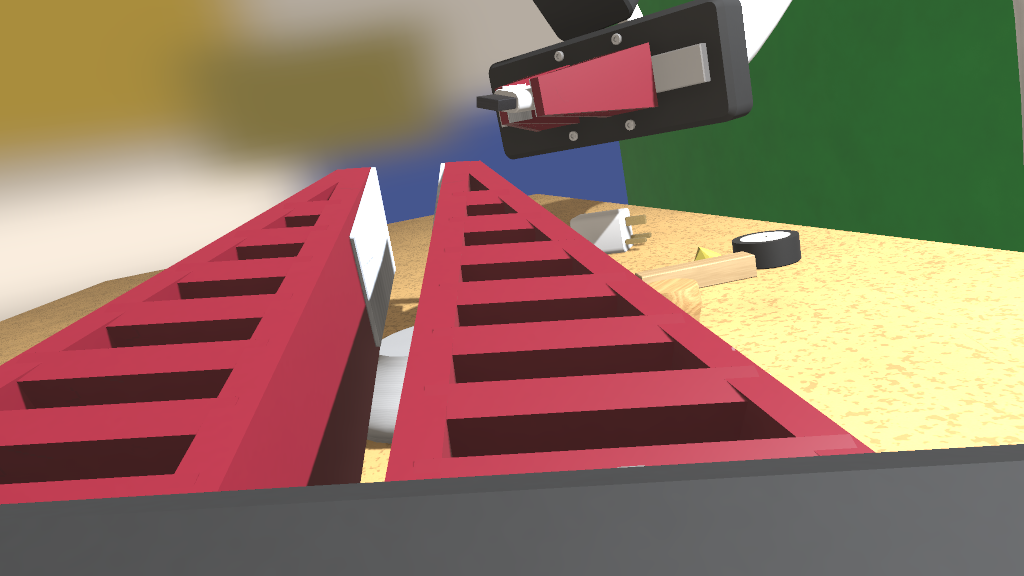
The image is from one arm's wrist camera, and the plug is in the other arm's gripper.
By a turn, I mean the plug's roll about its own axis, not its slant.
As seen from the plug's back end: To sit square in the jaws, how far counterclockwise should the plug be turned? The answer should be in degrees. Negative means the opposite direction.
-18

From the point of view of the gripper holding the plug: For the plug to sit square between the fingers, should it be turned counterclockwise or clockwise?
clockwise
